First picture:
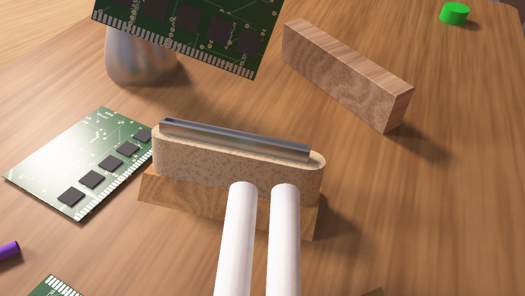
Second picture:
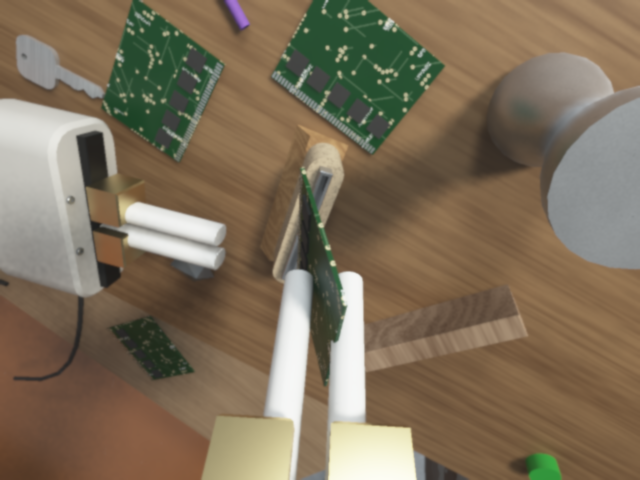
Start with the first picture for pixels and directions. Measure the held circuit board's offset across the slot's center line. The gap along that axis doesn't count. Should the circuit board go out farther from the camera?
Yes
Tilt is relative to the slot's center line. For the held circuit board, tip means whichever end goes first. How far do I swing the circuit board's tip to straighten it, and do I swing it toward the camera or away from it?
12°, away from the camera
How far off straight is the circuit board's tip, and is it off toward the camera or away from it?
12°, toward the camera
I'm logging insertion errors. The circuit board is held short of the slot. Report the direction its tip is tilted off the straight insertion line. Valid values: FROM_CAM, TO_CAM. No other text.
TO_CAM
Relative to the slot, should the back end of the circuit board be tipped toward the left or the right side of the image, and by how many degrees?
Toward the left side, 17 degrees
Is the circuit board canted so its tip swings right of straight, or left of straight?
Left
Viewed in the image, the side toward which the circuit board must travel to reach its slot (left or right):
Right
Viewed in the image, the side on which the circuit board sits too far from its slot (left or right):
Left
